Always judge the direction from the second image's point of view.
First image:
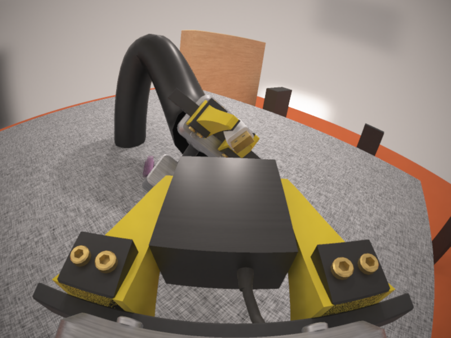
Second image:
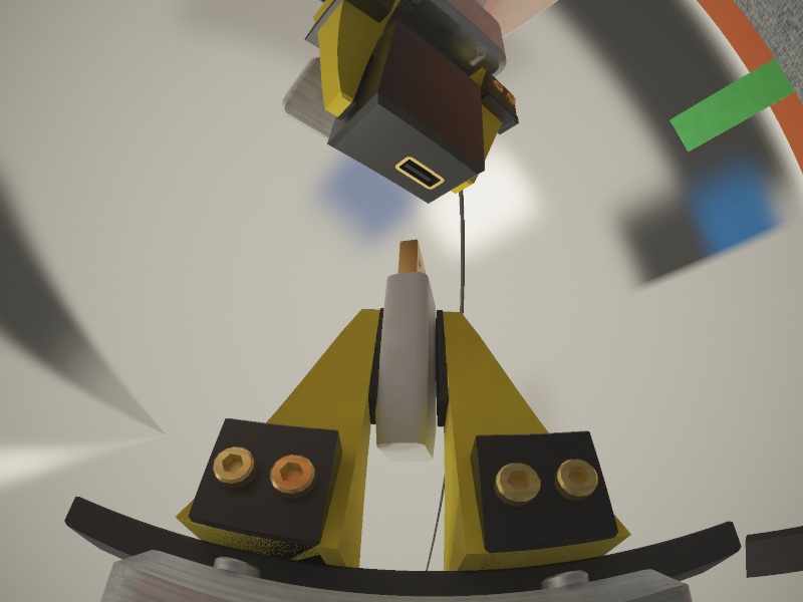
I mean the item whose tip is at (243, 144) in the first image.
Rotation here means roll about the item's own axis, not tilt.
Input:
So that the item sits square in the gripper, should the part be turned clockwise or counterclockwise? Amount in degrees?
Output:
12° clockwise
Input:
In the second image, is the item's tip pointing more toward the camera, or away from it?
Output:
away
